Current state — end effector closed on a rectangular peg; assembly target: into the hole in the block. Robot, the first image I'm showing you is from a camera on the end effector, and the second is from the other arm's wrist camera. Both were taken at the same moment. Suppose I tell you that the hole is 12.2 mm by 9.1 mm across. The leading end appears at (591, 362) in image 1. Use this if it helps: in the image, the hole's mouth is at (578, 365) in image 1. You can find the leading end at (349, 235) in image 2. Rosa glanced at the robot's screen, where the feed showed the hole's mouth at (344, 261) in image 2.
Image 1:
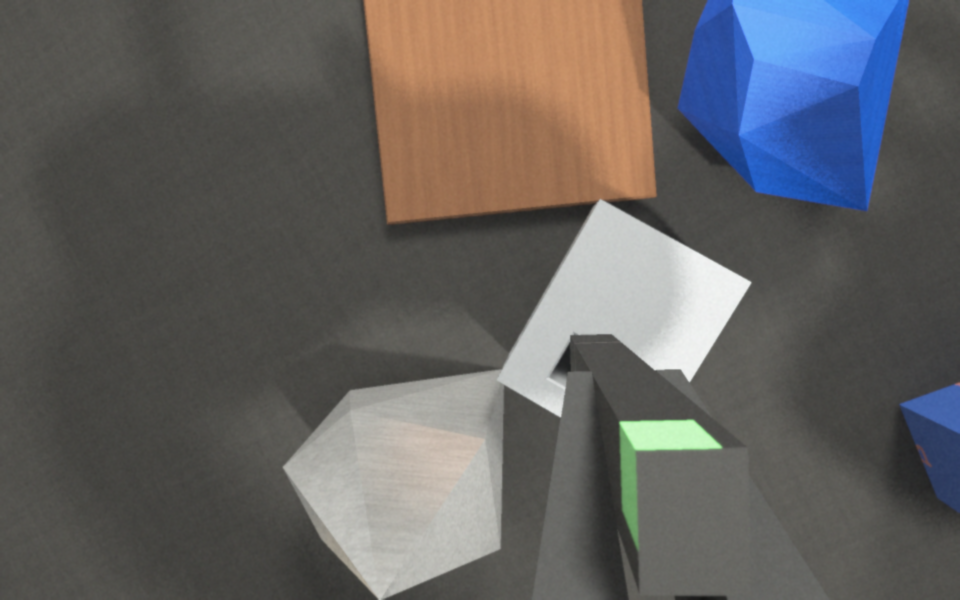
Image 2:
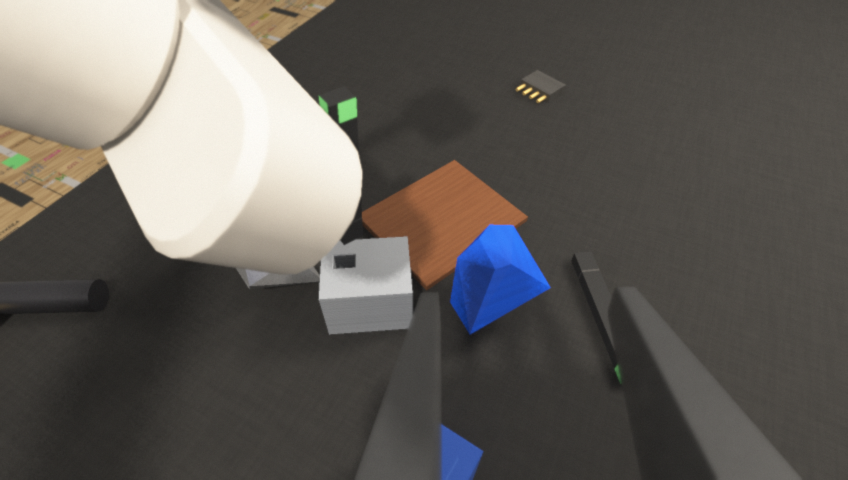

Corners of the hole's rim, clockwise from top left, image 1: (574, 334), (607, 353), (581, 397), (548, 378)
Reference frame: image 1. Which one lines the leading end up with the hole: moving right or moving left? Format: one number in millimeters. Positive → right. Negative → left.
-2
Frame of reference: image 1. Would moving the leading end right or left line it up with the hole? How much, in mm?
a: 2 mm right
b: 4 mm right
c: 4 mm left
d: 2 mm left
d
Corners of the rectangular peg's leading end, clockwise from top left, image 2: (335, 234), (354, 225), (363, 235), (344, 245)
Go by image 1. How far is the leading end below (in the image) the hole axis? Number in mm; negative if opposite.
-5
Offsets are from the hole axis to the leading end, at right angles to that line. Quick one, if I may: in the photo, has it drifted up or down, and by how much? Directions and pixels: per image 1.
Up, 5 mm
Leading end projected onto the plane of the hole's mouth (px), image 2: (353, 259)
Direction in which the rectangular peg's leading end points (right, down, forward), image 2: [-0.07, 0.62, 0.78]
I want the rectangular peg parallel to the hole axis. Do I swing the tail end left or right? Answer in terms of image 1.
Left
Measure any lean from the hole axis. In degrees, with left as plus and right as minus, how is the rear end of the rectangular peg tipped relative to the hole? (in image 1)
-3°
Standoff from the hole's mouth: 22 mm
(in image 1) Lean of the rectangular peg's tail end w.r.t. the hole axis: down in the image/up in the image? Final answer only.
Up
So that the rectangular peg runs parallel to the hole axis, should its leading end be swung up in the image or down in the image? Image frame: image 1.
Up
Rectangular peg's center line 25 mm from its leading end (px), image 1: (605, 383)
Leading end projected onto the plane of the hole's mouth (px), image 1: (587, 346)
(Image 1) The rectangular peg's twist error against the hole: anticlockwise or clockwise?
The twist error is anticlockwise.
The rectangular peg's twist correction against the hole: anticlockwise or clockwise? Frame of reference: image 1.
The twist correction is clockwise.
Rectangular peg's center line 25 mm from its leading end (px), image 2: (346, 203)
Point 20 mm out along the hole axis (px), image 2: (339, 238)
